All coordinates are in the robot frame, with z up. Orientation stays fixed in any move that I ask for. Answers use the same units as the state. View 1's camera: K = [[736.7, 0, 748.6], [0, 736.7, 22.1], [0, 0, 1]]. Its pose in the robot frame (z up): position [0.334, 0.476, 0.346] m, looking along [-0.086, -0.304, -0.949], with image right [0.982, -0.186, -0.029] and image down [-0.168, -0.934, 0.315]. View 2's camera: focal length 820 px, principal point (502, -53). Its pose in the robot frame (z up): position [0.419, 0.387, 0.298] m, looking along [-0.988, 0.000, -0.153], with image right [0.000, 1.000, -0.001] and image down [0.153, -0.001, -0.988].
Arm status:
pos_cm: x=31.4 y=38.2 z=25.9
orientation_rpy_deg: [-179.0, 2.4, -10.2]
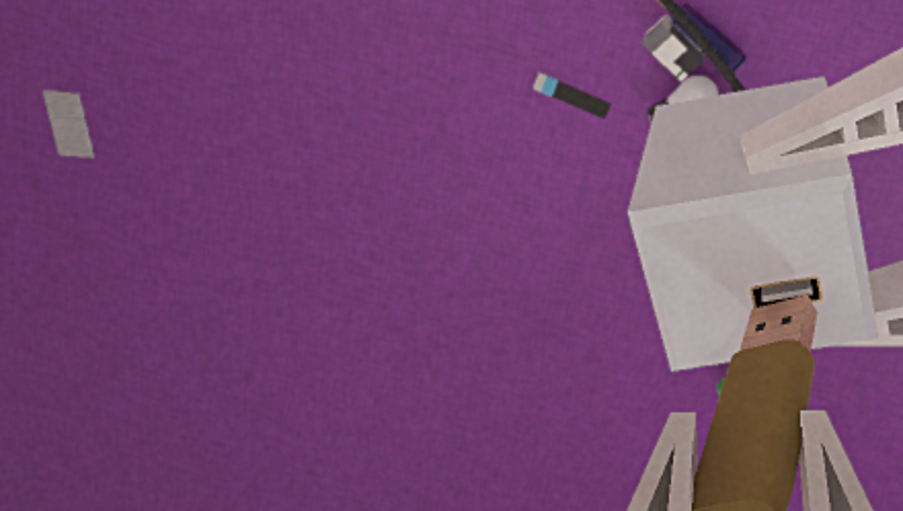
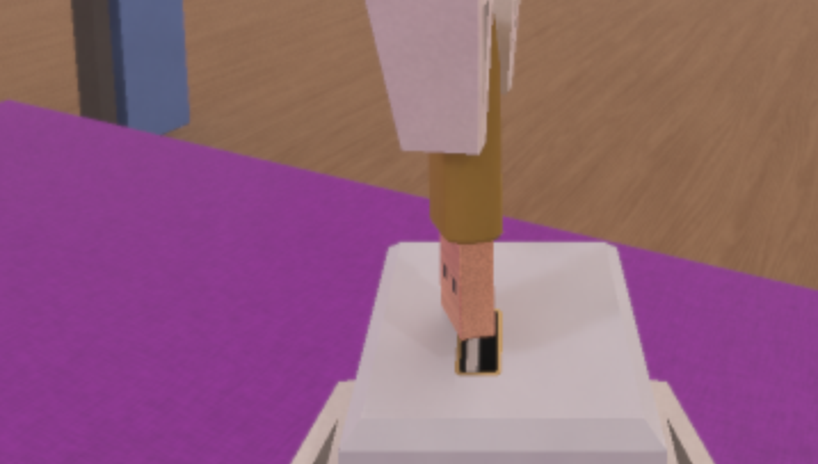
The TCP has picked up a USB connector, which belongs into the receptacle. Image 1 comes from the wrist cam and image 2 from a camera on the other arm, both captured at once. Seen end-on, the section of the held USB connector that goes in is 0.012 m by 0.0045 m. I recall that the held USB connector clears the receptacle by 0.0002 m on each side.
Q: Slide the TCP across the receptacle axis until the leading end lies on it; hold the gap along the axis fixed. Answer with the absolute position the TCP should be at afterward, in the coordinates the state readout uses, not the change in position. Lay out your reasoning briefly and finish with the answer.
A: Now at x=31.4 y=38.2 z=25.9
Move by x=0.1 y=0.2 z=0.0
x: 31.4 + 0.1 = 31.5
y: 38.2 + 0.2 = 38.4
z: 25.9 + 0.0 = 25.9
Answer: x=31.5 y=38.4 z=25.9
